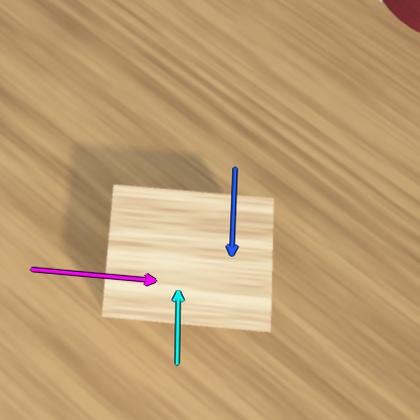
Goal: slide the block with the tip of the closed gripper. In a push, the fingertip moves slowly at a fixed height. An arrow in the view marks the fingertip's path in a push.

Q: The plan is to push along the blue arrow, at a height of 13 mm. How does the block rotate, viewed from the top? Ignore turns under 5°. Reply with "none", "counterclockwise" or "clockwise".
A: clockwise
